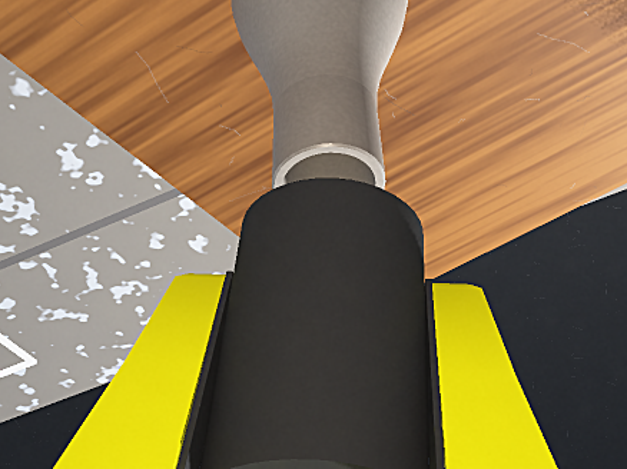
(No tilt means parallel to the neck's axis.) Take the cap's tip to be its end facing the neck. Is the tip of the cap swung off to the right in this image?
Yes.

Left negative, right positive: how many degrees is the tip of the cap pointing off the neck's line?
6°

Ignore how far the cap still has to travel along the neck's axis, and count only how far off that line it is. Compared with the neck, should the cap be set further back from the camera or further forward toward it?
Further back

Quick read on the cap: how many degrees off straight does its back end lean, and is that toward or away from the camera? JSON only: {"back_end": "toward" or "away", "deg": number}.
{"back_end": "away", "deg": 5}

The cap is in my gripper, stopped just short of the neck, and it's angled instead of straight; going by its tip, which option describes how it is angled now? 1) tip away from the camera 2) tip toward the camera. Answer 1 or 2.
2

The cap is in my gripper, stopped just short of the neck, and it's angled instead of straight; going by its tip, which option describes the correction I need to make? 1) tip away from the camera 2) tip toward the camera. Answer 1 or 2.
1
